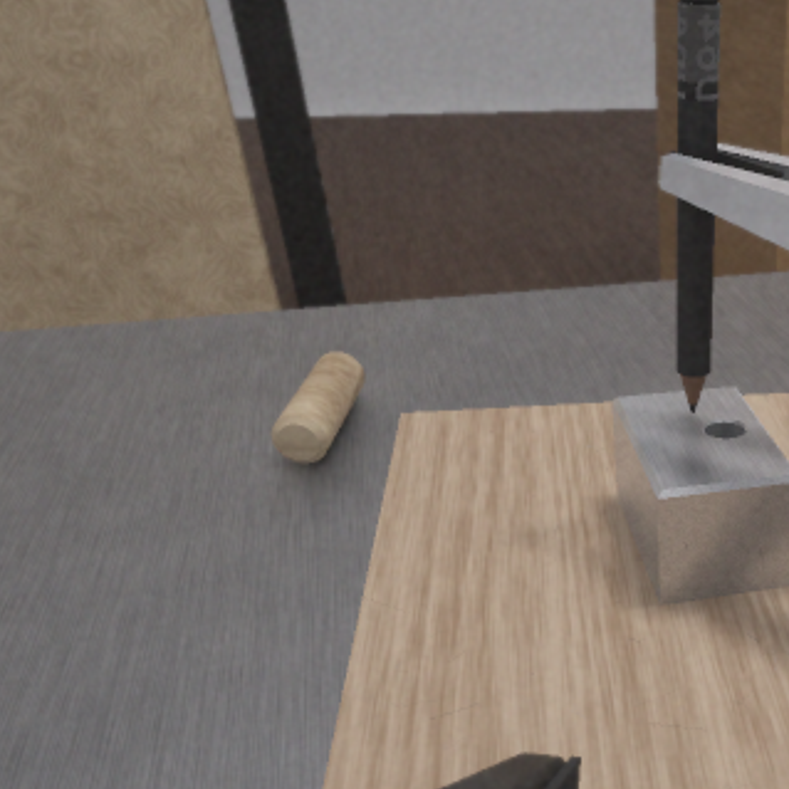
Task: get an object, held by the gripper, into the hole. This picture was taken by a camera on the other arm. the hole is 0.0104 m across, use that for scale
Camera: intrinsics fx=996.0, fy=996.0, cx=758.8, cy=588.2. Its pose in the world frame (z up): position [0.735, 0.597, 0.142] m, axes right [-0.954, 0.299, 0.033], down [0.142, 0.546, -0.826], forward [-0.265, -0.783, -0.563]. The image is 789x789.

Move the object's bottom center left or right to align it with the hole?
right
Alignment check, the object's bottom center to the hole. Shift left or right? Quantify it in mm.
right, 8 mm
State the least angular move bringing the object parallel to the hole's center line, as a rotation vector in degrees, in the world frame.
[2, 0, 0]
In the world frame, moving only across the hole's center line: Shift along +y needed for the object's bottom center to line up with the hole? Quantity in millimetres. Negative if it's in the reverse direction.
9
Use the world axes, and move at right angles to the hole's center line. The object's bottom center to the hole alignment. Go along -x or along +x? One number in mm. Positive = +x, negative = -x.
-6
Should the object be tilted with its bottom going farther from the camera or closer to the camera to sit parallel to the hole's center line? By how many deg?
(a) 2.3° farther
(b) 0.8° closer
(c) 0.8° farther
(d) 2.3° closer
d
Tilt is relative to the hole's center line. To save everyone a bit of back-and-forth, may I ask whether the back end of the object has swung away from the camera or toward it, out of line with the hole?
Toward
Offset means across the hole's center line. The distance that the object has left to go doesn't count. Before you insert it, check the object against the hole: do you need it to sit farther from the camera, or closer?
Closer
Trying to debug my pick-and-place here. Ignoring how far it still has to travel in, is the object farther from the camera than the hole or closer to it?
Farther
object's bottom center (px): x=692, y=412
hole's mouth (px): x=725, y=428
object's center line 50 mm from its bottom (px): x=695, y=216
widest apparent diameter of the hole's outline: 40 px
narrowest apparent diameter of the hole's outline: 17 px
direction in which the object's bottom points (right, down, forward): [-0.05, 0.80, 0.59]
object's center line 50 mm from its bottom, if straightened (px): x=691, y=213
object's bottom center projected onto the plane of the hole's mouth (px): x=692, y=416
